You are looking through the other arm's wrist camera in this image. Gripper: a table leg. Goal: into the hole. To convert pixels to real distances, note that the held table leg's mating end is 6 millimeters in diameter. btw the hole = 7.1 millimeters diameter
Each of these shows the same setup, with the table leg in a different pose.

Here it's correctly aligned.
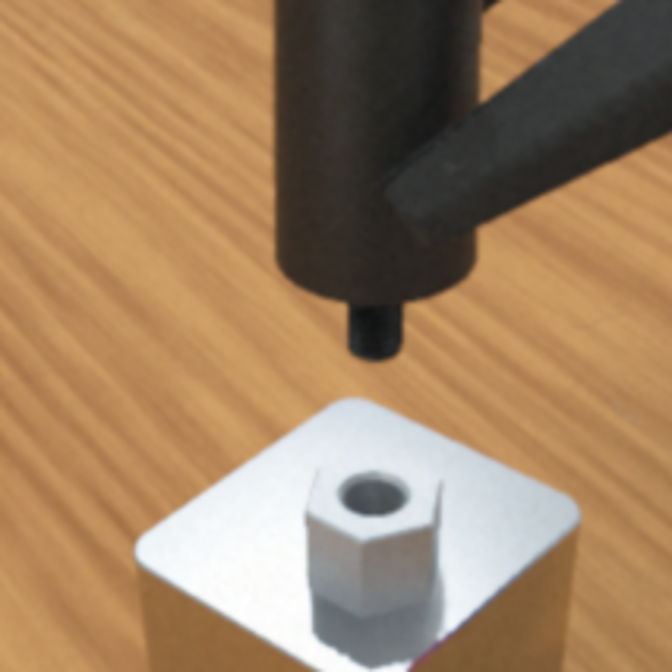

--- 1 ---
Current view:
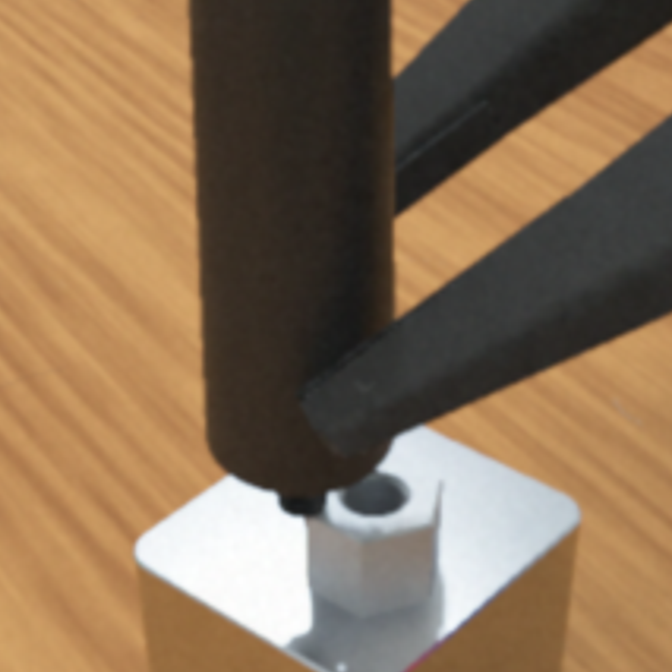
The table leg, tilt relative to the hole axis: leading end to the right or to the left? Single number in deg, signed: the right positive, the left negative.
-0.5
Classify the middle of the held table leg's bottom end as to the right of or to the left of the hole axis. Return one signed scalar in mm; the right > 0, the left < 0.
-8.0
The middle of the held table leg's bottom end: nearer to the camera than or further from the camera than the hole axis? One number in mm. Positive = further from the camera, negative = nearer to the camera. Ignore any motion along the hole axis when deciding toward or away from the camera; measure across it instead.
-1.9
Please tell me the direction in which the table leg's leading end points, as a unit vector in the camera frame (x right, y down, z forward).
[0.00, 0.65, 0.76]
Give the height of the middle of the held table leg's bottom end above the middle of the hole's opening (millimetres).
0.5

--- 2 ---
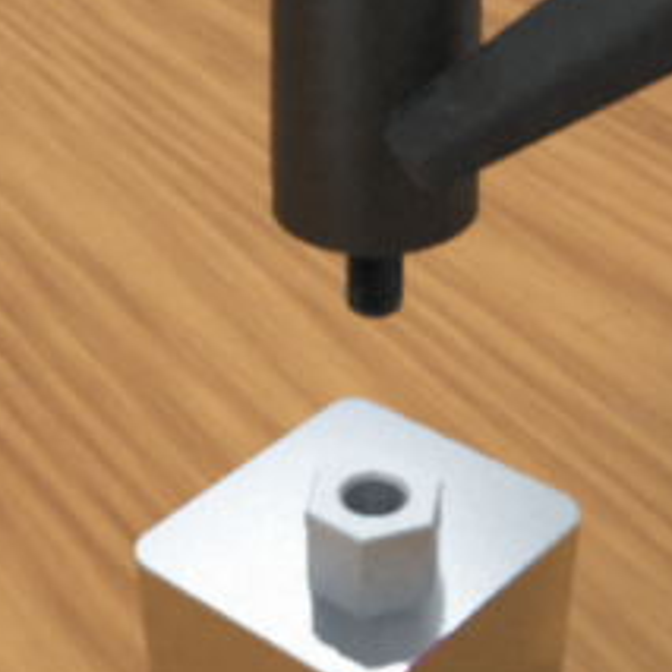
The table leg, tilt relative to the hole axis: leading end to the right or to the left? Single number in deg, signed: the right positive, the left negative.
0.1
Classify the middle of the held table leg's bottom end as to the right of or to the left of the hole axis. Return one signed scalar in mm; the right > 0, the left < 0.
-0.1
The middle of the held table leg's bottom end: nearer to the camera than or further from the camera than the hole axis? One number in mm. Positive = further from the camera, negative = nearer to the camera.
0.0
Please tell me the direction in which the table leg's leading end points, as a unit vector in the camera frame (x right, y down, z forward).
[0.01, 0.74, 0.67]
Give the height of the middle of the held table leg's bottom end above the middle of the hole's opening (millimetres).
24.6

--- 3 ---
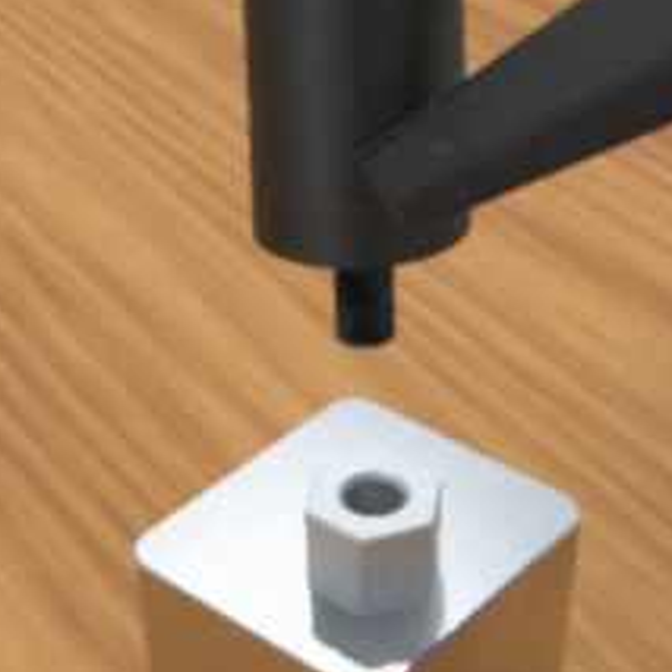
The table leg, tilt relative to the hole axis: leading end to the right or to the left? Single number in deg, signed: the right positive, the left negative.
2.2
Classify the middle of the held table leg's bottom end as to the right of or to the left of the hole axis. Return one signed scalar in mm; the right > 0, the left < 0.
-0.9
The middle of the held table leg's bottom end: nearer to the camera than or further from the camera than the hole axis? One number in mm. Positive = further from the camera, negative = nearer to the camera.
-9.2
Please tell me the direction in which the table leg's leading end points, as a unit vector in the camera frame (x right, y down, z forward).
[0.05, 0.82, 0.58]
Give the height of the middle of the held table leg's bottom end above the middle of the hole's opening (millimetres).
26.8

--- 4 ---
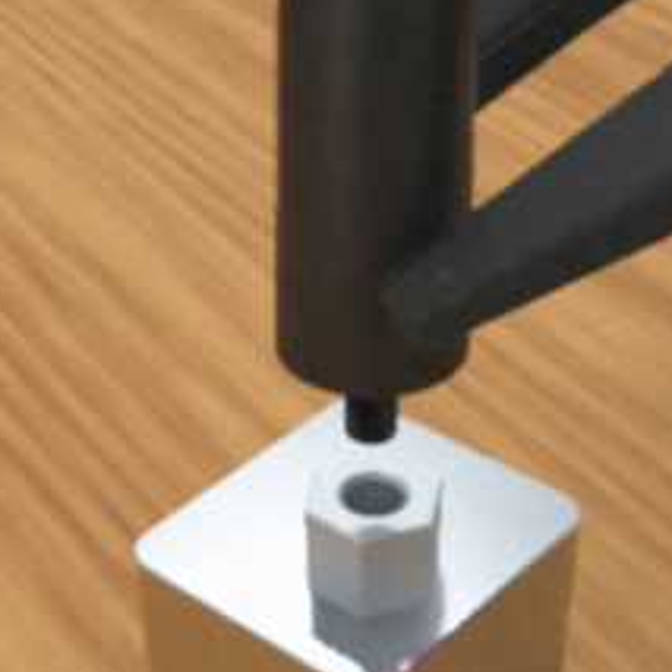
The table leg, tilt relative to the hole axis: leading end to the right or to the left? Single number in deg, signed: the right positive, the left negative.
-0.4
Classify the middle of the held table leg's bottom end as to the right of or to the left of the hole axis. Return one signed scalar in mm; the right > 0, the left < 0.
-0.4
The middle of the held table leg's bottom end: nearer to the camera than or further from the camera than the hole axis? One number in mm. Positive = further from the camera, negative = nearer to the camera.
-0.3
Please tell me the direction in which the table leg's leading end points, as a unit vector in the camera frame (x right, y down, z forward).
[0.01, 0.74, 0.67]
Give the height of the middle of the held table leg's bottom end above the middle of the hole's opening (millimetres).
8.9

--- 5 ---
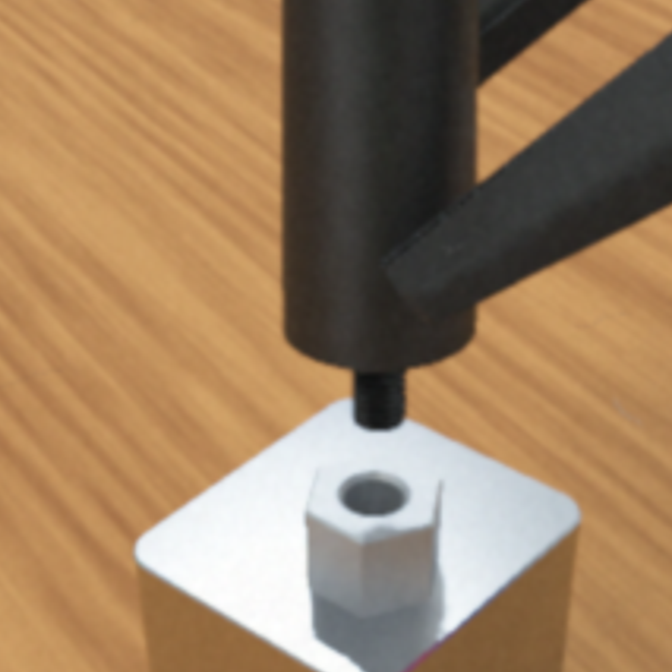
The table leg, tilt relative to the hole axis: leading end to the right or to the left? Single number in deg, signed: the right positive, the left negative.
0.4
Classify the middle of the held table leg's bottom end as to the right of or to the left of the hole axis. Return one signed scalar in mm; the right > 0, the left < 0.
0.5
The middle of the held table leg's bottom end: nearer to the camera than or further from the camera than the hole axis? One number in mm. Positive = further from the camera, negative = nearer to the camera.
0.2
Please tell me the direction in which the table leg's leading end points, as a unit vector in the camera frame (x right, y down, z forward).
[0.02, 0.80, 0.59]
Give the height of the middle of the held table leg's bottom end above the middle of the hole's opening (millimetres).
10.0

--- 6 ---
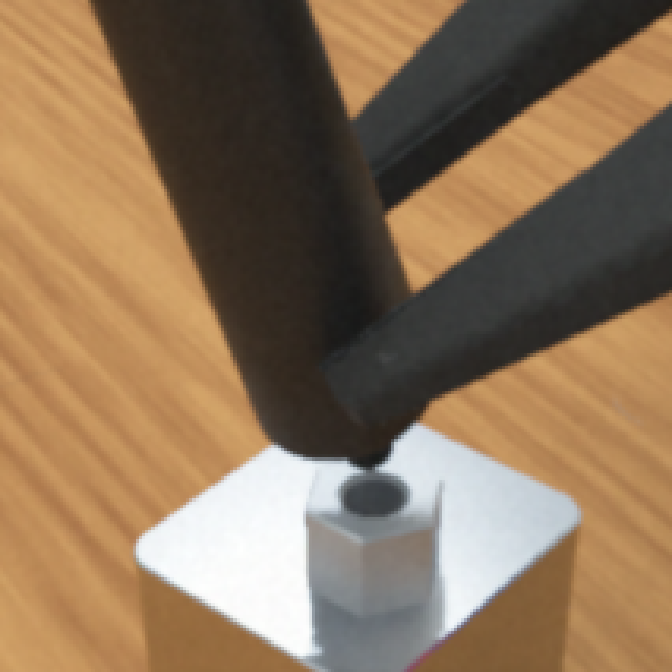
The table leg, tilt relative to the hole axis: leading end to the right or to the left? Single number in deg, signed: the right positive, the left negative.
13.5
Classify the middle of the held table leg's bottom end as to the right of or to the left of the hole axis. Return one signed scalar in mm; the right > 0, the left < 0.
-0.5
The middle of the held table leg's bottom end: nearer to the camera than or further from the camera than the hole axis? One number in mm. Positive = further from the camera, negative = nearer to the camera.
3.6
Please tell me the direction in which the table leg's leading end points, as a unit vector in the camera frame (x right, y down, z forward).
[0.25, 0.54, 0.80]
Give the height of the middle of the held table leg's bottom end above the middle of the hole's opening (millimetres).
3.2

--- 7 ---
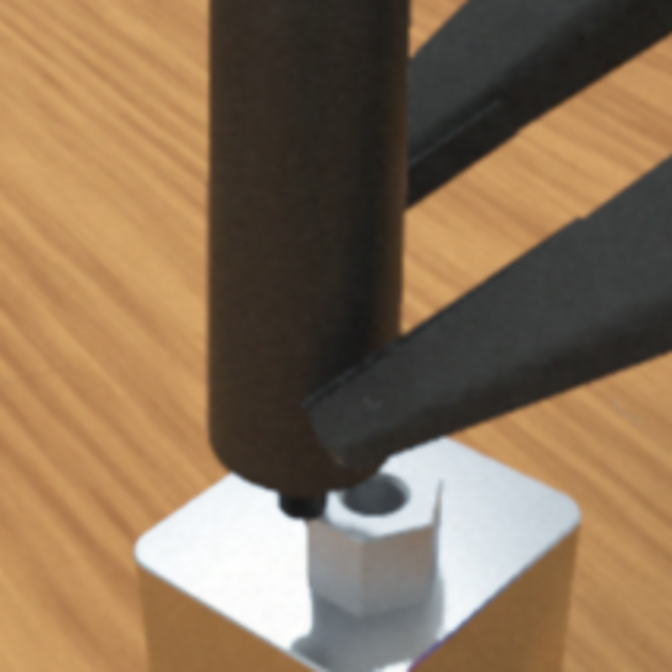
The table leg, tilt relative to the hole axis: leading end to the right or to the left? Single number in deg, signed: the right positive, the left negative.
-2.0
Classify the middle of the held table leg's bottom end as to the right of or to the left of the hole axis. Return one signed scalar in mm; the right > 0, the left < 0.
-8.0
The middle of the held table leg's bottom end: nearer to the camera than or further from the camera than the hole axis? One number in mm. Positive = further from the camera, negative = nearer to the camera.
-2.4
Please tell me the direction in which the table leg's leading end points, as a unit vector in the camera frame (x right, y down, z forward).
[-0.02, 0.66, 0.75]
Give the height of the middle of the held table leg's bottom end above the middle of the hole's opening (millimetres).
0.5
